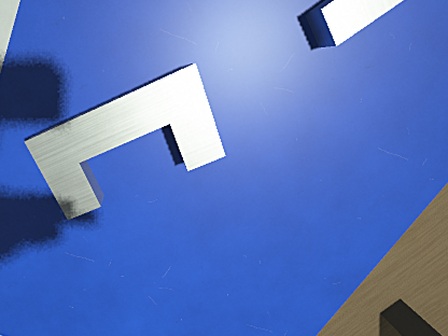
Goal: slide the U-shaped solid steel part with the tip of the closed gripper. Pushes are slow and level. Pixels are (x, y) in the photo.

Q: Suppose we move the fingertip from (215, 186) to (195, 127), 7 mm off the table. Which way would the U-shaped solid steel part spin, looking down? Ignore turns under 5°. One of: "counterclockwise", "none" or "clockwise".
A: counterclockwise
